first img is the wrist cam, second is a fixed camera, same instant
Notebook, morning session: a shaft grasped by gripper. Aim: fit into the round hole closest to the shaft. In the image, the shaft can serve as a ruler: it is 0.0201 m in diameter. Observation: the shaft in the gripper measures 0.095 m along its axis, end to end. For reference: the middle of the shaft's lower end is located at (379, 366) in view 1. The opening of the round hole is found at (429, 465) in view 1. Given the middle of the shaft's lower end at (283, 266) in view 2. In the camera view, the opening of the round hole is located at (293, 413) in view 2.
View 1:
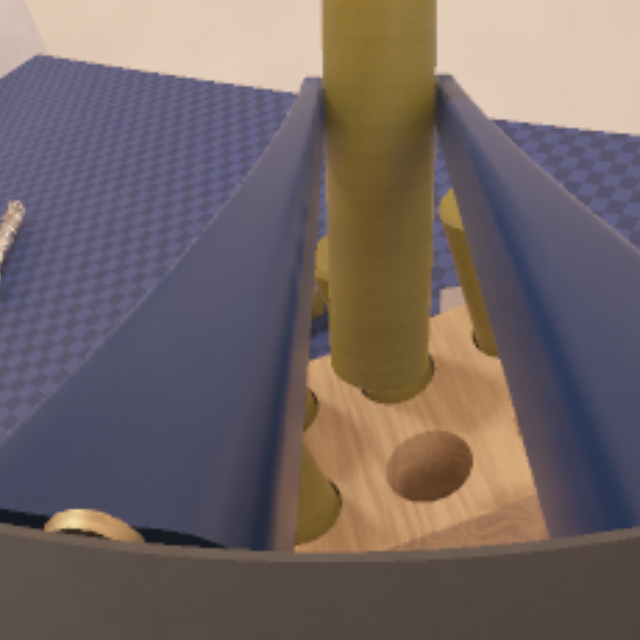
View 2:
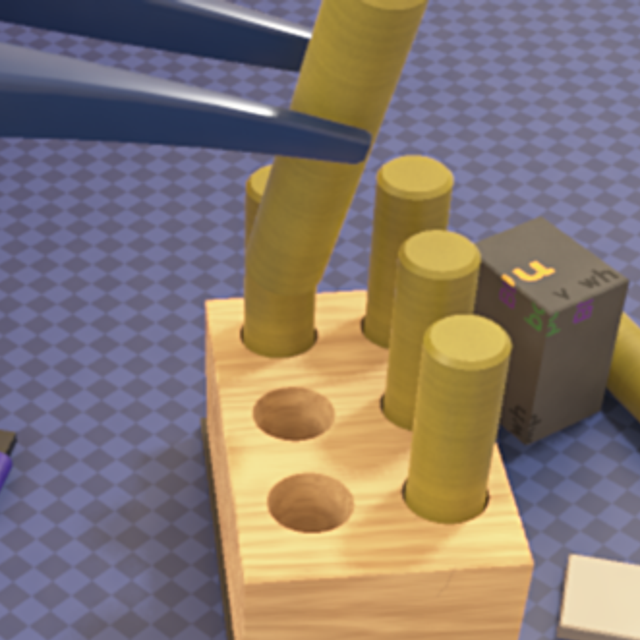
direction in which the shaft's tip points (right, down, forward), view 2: [-0.14, 0.43, 0.89]
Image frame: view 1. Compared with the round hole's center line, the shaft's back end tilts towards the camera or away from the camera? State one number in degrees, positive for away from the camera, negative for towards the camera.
8
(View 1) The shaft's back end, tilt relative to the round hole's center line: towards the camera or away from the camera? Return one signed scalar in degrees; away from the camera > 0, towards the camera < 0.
8
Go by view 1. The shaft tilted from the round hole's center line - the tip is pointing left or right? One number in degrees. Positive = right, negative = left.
-18
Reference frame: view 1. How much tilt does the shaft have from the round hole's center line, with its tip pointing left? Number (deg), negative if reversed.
18
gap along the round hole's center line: 47.1 mm
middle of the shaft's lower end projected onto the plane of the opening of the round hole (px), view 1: (428, 479)
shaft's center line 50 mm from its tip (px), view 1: (379, 145)
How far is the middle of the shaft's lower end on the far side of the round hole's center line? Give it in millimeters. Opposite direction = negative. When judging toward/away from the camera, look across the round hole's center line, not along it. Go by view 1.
-3.9
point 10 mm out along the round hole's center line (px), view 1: (420, 445)
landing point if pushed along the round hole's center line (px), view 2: (278, 411)
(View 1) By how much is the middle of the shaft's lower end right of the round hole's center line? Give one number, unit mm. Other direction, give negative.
-1.4
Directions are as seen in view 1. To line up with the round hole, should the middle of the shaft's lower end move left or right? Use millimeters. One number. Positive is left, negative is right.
-1.4
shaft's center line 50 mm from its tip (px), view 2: (331, 125)
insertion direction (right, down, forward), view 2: [0.03, 0.68, 0.73]
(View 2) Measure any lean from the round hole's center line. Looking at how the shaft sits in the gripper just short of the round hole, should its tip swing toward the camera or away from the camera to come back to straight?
Its tip should swing 16° toward the camera.
